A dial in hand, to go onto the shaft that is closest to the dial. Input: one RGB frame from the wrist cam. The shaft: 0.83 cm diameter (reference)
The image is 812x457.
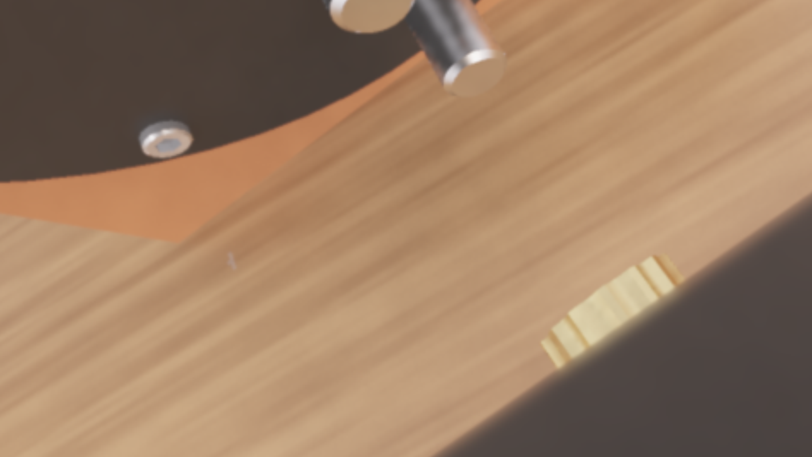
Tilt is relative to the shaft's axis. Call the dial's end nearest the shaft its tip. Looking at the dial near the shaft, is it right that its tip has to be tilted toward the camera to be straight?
No
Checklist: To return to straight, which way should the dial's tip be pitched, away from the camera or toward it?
The tip should be pitched 6° away from the camera.
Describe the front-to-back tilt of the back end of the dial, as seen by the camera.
Leaning away from the camera
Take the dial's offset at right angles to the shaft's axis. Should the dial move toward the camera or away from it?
toward
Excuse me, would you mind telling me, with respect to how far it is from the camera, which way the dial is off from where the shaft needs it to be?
Too far from the camera
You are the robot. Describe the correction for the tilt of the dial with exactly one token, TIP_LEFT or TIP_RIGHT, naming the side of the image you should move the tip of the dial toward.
TIP_RIGHT
